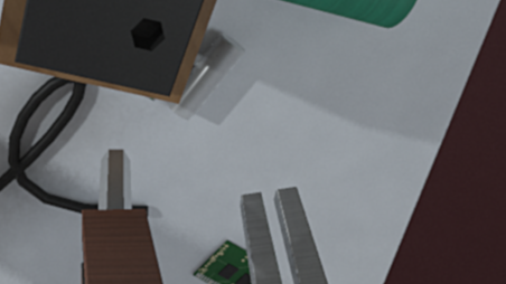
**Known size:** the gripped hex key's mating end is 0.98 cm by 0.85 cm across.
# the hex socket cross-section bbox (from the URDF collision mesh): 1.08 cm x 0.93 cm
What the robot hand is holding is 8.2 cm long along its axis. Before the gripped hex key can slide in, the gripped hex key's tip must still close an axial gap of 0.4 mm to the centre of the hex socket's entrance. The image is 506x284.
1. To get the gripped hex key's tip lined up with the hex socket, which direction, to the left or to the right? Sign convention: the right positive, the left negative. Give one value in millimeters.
+15.6

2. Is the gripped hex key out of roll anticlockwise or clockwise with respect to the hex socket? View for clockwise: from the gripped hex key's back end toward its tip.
Anticlockwise

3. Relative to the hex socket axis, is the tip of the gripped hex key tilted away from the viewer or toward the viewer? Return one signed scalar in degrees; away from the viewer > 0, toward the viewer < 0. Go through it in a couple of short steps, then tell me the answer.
If it were straight, the gripped hex key would be seen about 31° from end-on
It's seen about 29° from end-on
Its back end leans 31 - 29 = 2° toward the viewer, so its tip points away from the viewer
Final answer: +2

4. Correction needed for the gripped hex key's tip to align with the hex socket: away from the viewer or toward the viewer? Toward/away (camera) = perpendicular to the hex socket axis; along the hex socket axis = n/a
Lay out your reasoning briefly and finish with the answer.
Tip at (115, 159), hex socket at (147, 34)
Gap along the axis ≈ 0.4 mm
Pushed straight in, it lands at (115, 159)
Its miss has a component of 116.9 px away from the viewer
Scale that way ≈ 2.87 px/mm
Offset = 116.9 / 2.87 = 40.7 mm
Final answer: Toward

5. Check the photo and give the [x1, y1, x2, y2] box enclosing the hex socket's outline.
[130, 18, 164, 50]

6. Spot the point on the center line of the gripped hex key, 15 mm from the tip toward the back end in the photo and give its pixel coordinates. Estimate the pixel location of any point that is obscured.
(115, 182)
